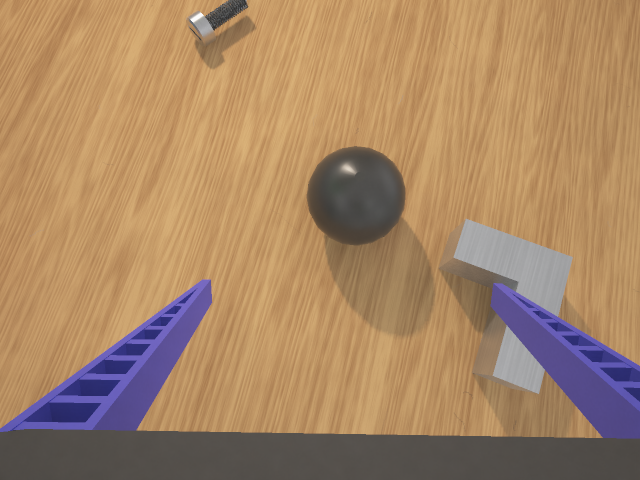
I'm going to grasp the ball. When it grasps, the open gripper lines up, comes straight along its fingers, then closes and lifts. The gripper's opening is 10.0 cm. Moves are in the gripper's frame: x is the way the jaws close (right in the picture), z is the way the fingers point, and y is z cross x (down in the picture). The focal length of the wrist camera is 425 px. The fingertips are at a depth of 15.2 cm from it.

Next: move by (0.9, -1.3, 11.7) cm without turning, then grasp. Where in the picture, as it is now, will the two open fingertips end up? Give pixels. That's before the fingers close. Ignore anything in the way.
(273, 198) and (436, 200)

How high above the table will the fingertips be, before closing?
3.4 cm

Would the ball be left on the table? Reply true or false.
false
